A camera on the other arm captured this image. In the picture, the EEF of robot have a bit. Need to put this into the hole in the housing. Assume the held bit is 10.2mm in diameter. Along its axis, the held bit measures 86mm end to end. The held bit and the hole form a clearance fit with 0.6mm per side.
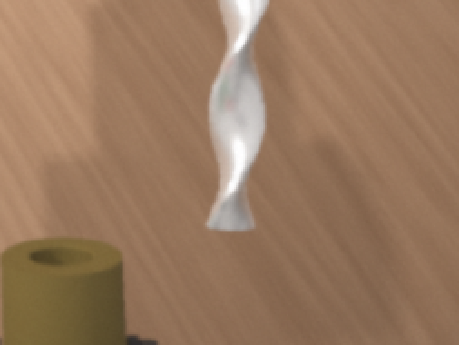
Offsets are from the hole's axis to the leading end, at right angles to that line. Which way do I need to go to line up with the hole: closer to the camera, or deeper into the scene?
Closer to the camera.

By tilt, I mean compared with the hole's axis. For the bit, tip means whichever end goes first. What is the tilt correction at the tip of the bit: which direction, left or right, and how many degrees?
Right, 6.9°

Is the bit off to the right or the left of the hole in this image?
The right

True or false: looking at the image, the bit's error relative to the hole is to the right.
True

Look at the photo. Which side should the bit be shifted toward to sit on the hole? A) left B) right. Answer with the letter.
A
